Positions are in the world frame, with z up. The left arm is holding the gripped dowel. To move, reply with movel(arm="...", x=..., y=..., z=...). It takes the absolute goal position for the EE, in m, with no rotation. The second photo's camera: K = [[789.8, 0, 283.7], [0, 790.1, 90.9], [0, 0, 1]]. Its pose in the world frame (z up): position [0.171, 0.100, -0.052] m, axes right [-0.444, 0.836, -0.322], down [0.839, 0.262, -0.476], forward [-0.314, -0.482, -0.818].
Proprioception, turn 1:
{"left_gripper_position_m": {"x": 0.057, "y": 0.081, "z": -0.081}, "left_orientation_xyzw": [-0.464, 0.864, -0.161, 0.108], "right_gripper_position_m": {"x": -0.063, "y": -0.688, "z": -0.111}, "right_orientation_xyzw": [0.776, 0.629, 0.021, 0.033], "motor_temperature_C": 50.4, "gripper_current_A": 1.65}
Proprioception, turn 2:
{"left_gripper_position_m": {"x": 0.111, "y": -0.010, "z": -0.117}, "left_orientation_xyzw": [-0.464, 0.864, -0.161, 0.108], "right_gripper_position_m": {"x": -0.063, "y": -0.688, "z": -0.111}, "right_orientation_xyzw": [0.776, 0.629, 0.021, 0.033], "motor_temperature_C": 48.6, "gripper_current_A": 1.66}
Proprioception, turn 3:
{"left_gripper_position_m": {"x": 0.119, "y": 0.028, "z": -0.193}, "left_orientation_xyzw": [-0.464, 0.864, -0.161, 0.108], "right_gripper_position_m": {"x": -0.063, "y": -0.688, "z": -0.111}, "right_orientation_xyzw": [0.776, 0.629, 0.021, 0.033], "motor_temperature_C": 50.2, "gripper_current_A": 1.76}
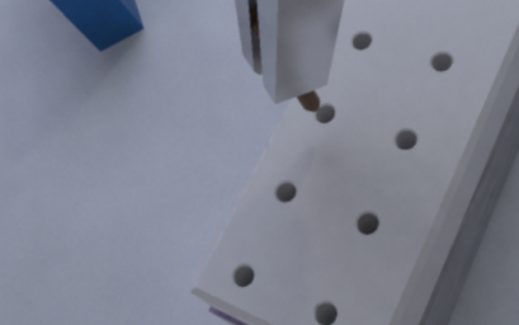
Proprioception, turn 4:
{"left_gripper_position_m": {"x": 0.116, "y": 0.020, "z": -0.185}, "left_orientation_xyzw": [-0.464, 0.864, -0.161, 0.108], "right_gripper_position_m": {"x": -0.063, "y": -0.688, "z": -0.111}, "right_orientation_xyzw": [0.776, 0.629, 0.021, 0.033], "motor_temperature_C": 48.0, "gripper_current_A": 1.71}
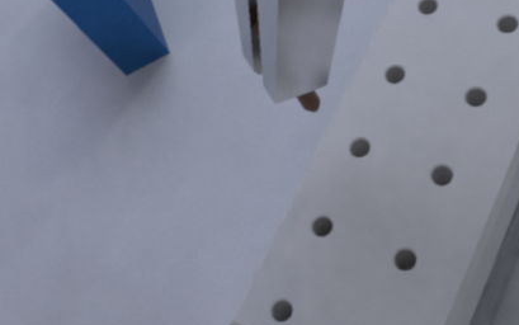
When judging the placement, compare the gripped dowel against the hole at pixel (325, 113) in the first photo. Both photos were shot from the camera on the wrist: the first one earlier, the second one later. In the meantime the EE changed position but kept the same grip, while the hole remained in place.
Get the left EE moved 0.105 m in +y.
movel(arm="left", x=0.116, y=0.125, z=-0.185)
